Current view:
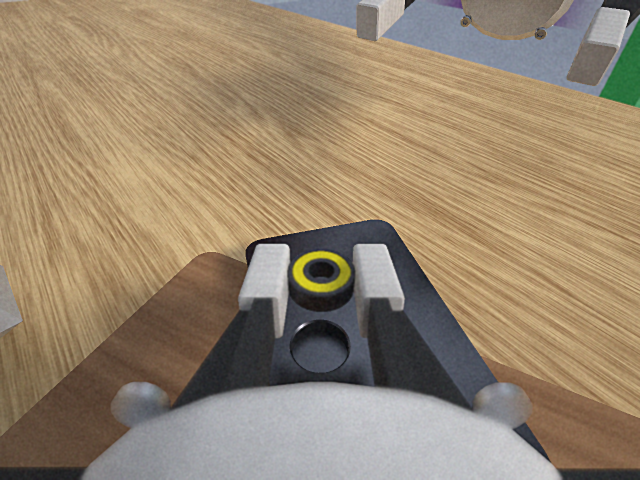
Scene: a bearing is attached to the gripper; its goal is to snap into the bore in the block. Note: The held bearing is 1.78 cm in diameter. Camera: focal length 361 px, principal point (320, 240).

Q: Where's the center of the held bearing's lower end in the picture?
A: (321, 285)
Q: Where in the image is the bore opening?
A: (320, 344)
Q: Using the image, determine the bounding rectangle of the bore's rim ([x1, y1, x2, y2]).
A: [291, 321, 348, 371]
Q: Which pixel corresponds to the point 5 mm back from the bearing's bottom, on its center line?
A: (321, 272)
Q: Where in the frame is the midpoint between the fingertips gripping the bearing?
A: (321, 262)
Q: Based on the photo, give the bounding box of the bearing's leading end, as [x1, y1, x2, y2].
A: [287, 263, 354, 311]
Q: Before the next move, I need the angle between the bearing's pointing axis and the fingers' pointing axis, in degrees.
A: 77°
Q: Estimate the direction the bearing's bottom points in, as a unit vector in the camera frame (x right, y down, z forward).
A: [-0.02, 0.77, 0.64]
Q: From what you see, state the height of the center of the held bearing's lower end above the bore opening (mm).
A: 28.8 mm
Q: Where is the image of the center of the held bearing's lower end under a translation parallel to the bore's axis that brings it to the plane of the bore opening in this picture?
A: (320, 344)
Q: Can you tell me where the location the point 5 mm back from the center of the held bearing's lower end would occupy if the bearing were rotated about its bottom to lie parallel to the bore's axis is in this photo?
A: (321, 273)
